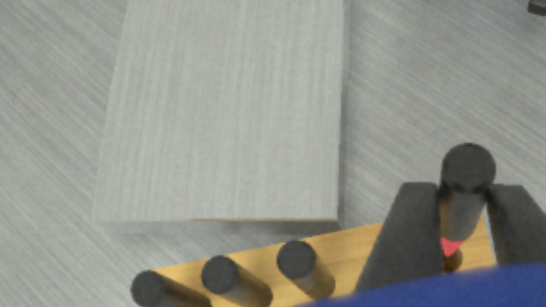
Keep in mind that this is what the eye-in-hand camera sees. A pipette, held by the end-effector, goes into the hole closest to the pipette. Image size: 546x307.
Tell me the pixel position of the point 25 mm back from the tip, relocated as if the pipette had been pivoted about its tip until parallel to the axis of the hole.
(453, 230)

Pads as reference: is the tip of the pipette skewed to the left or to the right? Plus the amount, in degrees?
0°

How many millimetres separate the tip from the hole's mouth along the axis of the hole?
Unclear when looking along the axis: about 0 to 14 mm. A side view would settle it.

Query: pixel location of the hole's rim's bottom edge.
(446, 273)

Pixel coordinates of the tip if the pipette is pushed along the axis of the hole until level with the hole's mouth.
(446, 258)

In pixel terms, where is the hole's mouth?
(446, 257)

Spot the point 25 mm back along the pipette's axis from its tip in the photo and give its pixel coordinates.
(453, 230)

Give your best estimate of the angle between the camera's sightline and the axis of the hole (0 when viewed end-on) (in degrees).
12°

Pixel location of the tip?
(448, 253)

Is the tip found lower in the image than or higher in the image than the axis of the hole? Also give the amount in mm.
lower, 0.1 mm

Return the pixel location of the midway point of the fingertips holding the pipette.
(462, 195)
